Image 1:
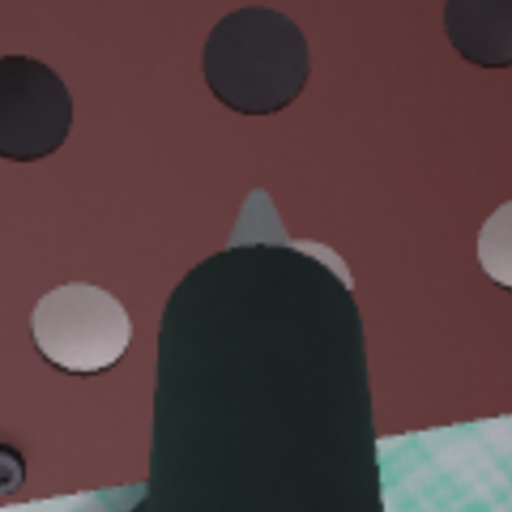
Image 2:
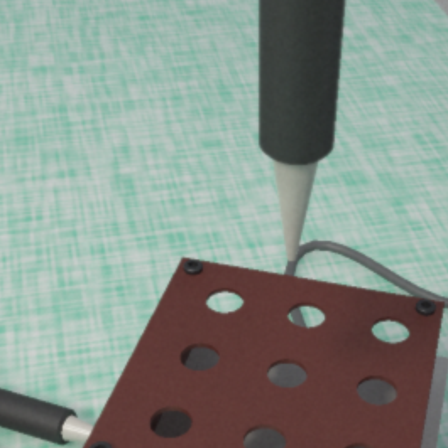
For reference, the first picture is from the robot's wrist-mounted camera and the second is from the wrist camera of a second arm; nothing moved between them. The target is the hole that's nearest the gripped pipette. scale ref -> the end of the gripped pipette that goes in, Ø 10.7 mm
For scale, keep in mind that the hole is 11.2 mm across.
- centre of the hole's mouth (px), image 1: (256, 62)
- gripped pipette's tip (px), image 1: (258, 200)
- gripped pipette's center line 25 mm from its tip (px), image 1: (260, 319)
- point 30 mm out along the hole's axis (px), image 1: (257, 166)
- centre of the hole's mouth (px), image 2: (287, 373)
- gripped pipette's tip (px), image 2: (291, 258)
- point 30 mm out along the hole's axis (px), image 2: (290, 287)
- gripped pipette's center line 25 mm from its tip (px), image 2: (295, 161)
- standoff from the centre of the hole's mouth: 38.7 mm
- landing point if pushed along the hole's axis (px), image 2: (287, 372)
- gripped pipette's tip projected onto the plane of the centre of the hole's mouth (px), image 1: (256, 61)
